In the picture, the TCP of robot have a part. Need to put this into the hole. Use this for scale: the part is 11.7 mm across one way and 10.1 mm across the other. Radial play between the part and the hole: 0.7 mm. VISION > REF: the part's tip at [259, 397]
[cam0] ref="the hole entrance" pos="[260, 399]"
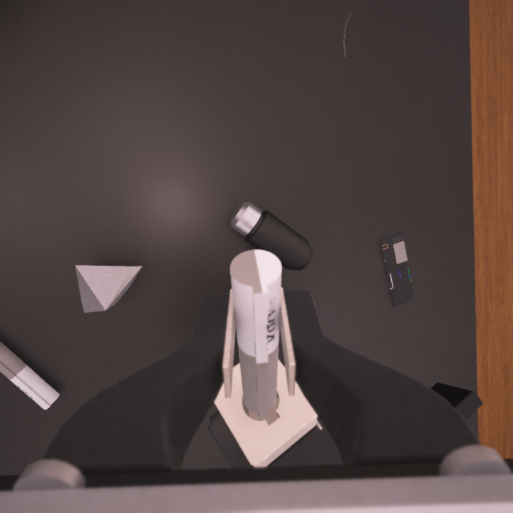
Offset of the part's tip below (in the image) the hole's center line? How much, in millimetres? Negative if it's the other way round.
-0.3
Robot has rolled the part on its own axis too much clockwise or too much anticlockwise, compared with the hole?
clockwise
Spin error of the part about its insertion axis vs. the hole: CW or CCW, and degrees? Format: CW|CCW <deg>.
CW 26.1
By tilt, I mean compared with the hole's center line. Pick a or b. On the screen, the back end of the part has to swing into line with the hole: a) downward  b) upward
a
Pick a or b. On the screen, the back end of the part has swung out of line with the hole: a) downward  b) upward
b
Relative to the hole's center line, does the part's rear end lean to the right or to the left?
Right
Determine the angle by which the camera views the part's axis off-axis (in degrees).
24.6°
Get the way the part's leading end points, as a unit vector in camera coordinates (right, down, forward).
[0.02, 0.72, 0.69]
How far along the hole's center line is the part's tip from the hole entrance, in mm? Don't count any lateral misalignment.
Can't tell exactly when looking along the axis: roughly 0 to 7 mm. A side view would settle it.
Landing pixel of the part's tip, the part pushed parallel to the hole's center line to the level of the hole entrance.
[260, 398]
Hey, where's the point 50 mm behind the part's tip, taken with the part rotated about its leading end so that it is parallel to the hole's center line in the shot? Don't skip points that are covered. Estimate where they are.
[228, 334]
